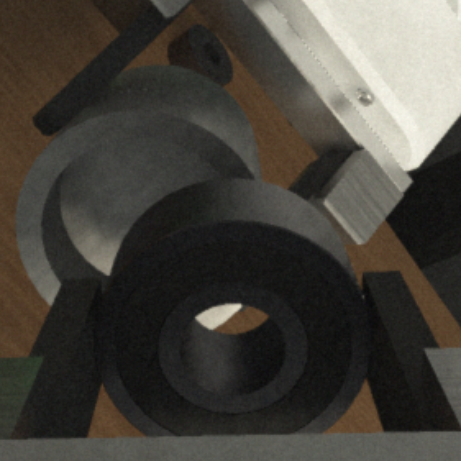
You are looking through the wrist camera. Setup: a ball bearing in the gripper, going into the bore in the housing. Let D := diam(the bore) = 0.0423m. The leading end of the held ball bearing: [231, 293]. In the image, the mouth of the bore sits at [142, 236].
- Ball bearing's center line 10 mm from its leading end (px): [232, 321]
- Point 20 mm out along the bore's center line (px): [131, 277]
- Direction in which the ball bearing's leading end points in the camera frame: [0.01, -0.42, 0.91]
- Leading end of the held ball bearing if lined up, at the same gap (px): [126, 298]
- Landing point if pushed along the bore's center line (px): [230, 232]
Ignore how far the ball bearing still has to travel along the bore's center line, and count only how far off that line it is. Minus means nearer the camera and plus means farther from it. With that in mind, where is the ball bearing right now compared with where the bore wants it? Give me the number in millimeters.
-3.3 mm
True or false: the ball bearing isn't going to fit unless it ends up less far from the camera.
False
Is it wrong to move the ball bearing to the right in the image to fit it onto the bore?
Yes
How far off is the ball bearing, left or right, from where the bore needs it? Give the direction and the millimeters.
18.0 mm right
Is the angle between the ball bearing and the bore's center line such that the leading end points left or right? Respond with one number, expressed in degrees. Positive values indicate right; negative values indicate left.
0
